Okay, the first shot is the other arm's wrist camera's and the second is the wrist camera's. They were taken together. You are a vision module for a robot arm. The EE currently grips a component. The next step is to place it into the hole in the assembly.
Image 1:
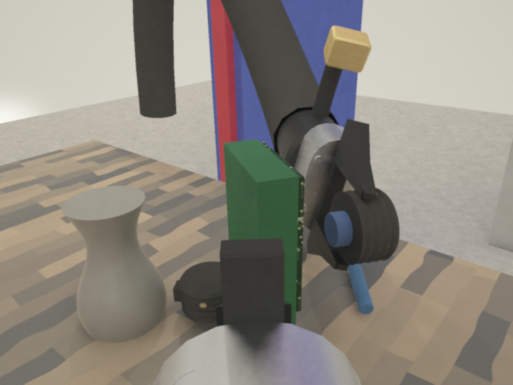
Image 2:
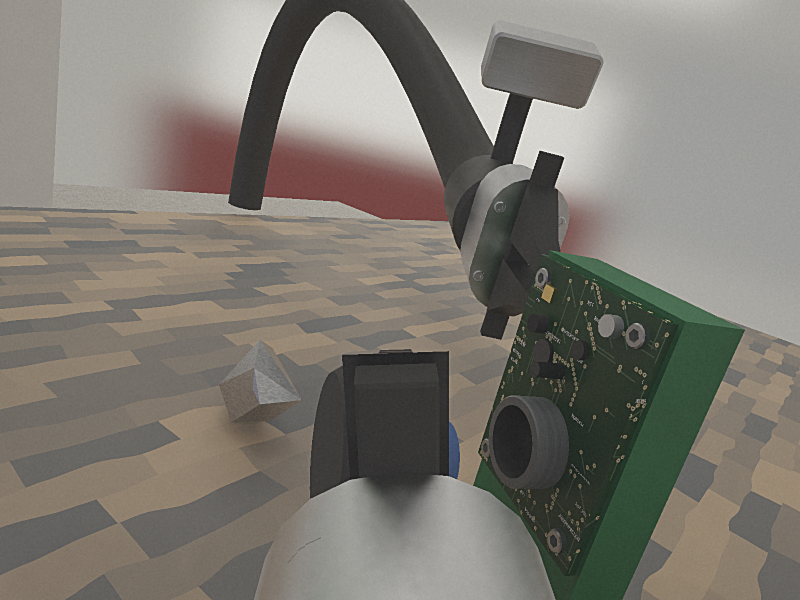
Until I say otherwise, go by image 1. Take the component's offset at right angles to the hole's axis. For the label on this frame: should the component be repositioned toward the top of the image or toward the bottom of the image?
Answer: Bottom
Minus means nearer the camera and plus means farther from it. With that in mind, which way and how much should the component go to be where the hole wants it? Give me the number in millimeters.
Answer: -5 mm
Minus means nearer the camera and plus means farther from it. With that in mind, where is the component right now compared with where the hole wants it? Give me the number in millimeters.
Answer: +5 mm
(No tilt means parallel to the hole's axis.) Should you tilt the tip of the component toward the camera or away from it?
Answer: toward
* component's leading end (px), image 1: [330, 230]
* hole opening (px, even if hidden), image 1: [297, 239]
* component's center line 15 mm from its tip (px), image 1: [357, 226]
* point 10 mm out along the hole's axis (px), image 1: [316, 236]
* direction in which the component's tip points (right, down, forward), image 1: [-0.97, 0.10, -0.23]
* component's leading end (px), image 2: [444, 457]
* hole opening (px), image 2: [511, 441]
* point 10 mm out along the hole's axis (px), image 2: [477, 440]
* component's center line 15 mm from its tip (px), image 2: [384, 455]
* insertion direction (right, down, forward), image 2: [0.93, 0.12, 0.36]
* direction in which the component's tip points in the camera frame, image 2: [0.95, 0.12, 0.30]
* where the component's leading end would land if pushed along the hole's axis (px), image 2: [519, 459]
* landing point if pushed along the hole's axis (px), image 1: [293, 237]
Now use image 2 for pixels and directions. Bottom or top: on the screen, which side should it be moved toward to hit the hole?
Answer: top
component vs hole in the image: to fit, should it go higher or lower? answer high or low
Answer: high
